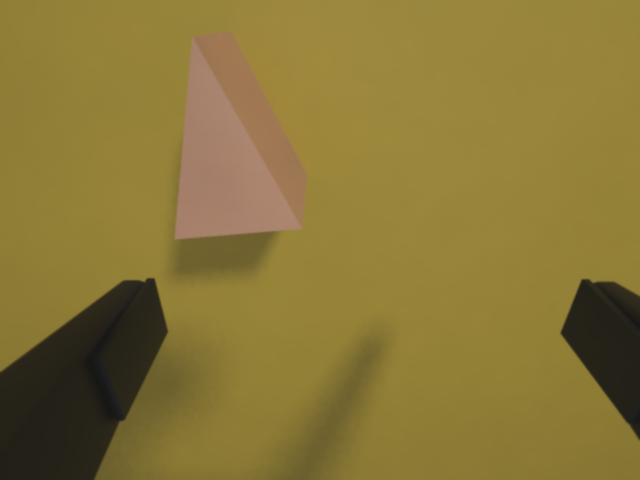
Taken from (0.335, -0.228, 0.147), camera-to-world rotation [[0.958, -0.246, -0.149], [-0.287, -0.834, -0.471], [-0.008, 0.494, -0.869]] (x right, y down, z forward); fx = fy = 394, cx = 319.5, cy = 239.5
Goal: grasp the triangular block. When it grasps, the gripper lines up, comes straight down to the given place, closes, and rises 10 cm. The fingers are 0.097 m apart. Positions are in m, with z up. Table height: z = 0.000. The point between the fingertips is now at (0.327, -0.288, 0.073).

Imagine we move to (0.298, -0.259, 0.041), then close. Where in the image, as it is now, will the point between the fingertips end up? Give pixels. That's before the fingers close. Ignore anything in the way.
(230, 180)

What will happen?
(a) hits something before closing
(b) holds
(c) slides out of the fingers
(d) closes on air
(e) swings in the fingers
b
